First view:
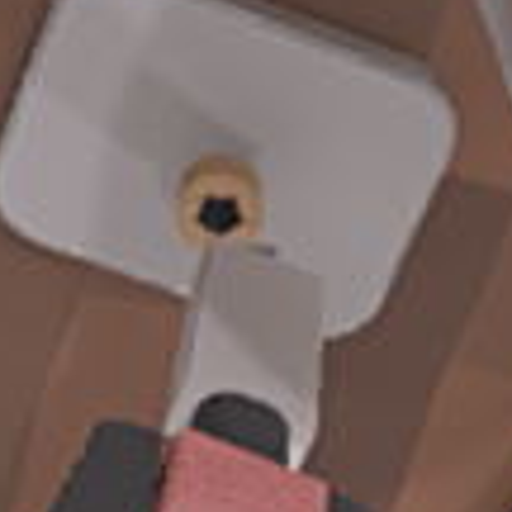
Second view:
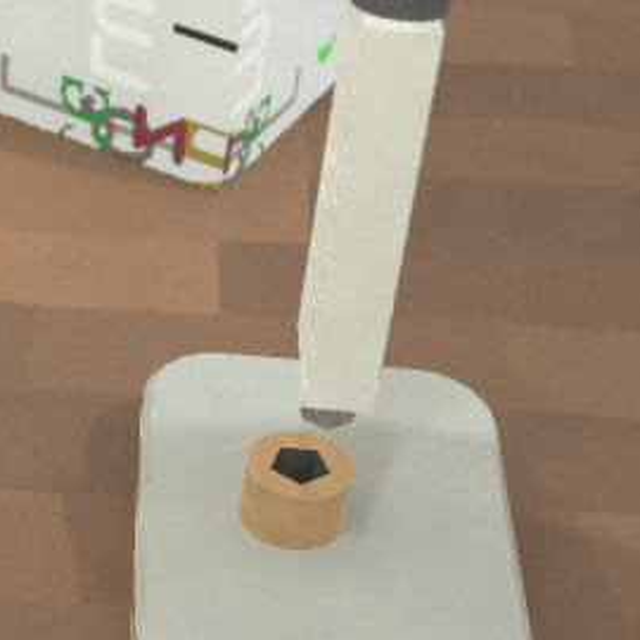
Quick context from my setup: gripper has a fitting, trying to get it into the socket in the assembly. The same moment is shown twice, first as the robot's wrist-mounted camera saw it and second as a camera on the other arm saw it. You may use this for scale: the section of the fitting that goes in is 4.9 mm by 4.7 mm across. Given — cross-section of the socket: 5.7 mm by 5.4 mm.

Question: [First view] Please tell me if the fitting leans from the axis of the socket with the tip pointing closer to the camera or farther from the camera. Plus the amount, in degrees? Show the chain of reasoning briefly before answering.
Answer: If it were straight, the fitting would be seen about 26° from end-on
It's seen about 25° from end-on
Its tail end leans 26 - 25 = 1° closer to the camera, so its tip points farther from the camera
Final answer: 1 degree farther
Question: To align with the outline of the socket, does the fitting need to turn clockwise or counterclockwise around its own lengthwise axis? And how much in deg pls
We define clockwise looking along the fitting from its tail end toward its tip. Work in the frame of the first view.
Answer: 1 degree counterclockwise
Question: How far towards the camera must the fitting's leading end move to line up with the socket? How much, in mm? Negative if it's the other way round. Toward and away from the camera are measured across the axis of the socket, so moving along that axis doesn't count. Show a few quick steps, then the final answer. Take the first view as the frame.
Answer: The first view: tip at (261,259), socket at (219,215)
The second view: tip at (326,416), socket at (299,464)
Let g be the gap along the axis, d the offset away from the first view's camera, and s the offset to the right in the first view
s ≈ 4.9 mm
In the first view it looks 4.6 mm out along the axis: 0.42 g + 0.91 d - 0.02 s = 4.6
In the second view it looks 4.5 mm out along the axis: 0.79 g - 0.29 d - 0.54 s = 4.5
Solving: g = 9.4 mm, d = 0.8 mm
Final answer: 0.8
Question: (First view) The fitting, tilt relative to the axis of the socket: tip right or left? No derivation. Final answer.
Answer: right
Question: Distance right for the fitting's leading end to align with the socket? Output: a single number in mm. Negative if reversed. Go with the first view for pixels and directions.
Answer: -4.9
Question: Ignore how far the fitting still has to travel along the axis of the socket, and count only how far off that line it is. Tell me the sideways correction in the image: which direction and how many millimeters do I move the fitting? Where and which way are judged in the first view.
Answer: Left, 4.9 mm
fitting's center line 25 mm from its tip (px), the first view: (248,365)
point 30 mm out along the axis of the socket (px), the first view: (212,339)
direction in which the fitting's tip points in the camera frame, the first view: [0.05, -0.33, 0.94]
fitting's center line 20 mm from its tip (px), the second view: (361,212)
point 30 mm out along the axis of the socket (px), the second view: (349,180)
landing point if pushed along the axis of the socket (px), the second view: (310,499)
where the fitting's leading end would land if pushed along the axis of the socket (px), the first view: (262,223)
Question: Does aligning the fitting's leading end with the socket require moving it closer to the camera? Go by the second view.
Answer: no
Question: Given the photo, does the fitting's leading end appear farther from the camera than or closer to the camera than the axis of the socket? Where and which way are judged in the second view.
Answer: closer
